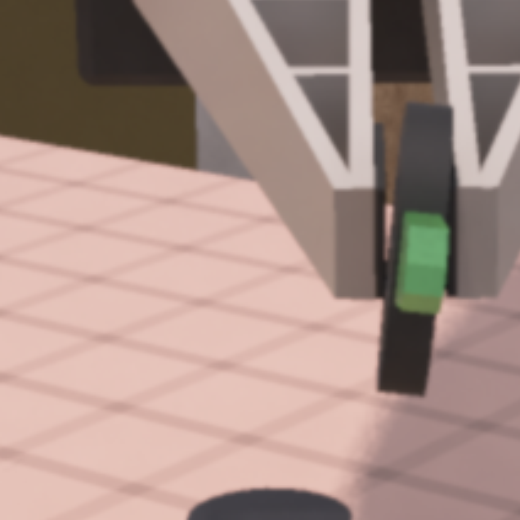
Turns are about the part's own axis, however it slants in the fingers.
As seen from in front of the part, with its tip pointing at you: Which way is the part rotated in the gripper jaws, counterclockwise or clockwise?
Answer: Clockwise

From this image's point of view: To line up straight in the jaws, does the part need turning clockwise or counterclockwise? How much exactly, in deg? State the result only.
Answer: Counterclockwise, 7 deg

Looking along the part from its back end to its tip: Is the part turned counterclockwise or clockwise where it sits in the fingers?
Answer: Counterclockwise
